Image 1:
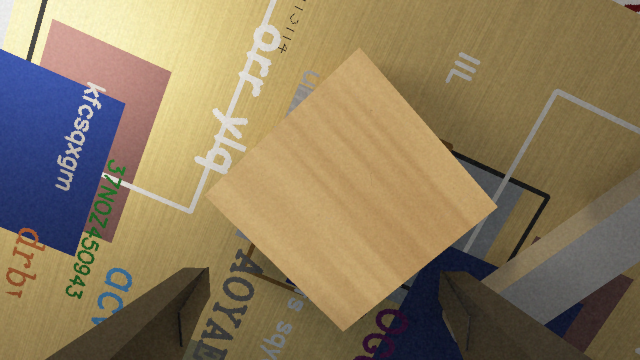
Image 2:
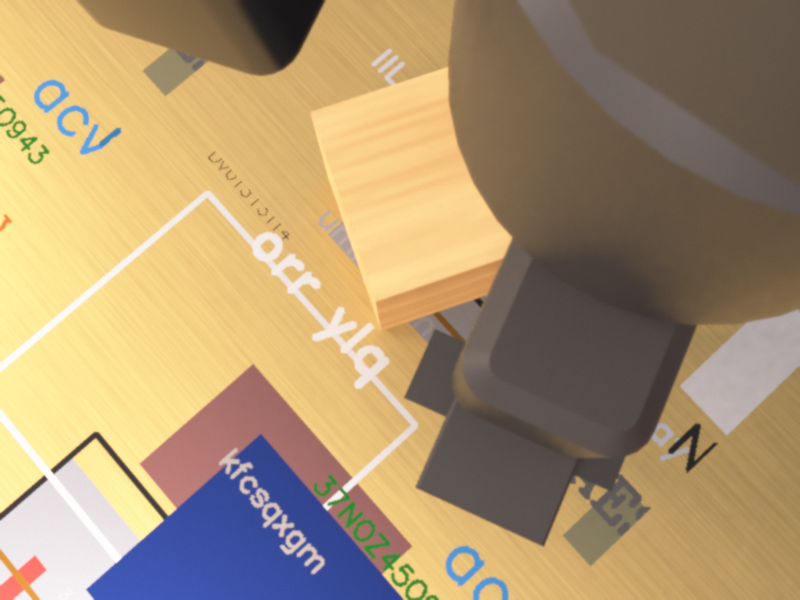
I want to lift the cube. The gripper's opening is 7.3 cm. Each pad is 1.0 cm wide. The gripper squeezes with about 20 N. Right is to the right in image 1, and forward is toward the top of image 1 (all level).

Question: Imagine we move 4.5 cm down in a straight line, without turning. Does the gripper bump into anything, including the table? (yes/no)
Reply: yes
